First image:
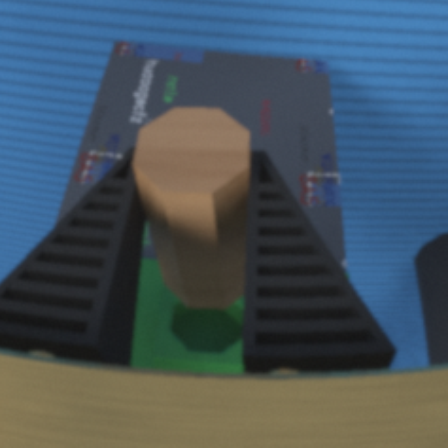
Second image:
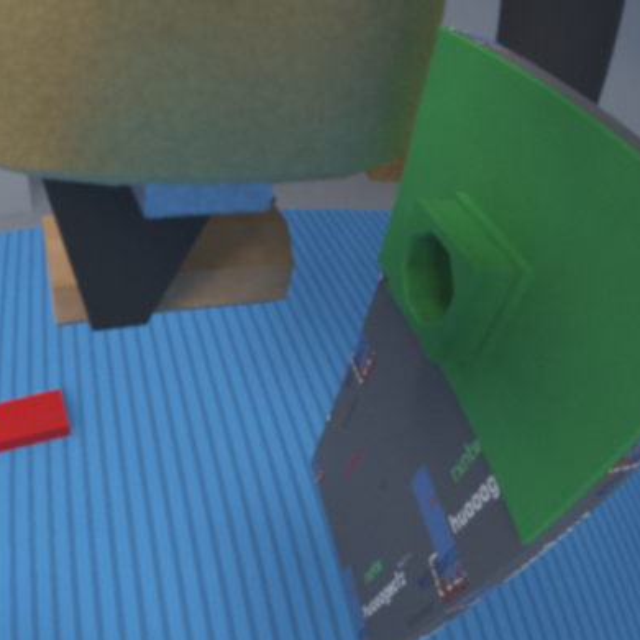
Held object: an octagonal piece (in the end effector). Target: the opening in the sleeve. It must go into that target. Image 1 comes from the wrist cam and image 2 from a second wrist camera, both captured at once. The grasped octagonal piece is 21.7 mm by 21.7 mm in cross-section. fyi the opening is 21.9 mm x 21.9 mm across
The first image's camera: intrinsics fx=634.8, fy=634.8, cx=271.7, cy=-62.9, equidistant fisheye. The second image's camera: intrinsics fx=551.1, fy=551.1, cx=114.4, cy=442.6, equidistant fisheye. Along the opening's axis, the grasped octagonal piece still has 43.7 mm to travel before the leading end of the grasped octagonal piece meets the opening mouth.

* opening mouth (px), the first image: [207, 319]
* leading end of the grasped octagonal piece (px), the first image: [209, 270]
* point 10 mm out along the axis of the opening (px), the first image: [208, 305]
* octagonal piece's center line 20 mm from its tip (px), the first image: [203, 227]
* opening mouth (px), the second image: [425, 279]
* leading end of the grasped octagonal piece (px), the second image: [270, 252]
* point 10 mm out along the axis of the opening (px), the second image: [393, 278]
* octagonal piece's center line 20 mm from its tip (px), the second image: [182, 258]
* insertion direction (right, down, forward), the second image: [1.00, -0.10, 0.00]
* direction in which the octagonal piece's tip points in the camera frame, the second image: [0.98, -0.15, 0.10]
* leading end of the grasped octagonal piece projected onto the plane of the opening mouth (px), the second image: [436, 253]
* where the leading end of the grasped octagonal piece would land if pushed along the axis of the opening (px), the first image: [205, 342]
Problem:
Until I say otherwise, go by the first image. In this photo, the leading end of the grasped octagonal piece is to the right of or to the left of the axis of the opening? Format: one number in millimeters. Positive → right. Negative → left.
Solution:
-0.3
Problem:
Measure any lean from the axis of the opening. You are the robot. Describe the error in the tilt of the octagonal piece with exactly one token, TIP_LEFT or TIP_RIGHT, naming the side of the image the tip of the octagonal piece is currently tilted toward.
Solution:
TIP_RIGHT
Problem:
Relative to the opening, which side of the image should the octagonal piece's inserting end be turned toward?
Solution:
Left
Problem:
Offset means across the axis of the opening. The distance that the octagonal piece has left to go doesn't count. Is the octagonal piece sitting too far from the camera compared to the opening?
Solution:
No
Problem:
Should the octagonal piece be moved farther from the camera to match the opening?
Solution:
Yes
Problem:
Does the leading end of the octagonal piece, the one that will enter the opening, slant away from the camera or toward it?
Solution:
away
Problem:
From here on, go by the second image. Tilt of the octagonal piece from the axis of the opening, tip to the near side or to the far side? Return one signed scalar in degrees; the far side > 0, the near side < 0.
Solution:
6
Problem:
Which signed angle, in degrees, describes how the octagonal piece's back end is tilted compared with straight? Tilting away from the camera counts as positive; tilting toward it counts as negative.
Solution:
-6°
